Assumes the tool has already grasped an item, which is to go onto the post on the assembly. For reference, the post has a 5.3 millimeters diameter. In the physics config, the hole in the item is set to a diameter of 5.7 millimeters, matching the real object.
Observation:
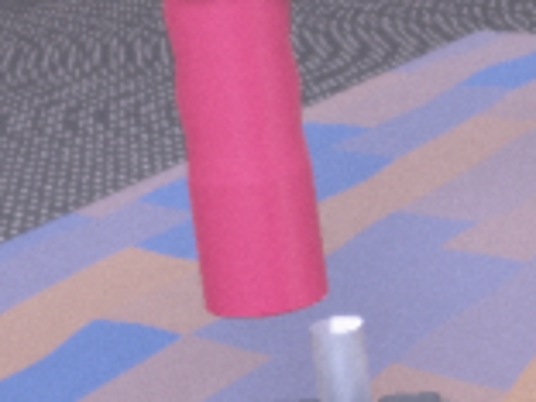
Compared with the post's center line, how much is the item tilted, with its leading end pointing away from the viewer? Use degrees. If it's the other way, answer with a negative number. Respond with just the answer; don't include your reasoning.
0.0
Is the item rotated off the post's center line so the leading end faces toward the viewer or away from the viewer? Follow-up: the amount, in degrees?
0.0 degrees
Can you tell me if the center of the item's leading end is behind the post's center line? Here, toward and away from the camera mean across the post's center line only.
Yes
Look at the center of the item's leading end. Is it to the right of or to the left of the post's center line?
Left
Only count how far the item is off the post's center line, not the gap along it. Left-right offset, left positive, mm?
7 mm
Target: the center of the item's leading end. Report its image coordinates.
[267, 300]
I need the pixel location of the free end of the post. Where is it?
[335, 325]
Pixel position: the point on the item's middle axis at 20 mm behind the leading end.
[240, 108]
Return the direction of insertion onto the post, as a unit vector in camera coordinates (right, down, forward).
[0.13, 0.99, 0.09]
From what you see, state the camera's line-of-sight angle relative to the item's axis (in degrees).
75.2
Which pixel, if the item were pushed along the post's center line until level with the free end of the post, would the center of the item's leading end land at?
[270, 320]
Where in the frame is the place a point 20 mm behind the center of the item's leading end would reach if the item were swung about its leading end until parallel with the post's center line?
[240, 108]
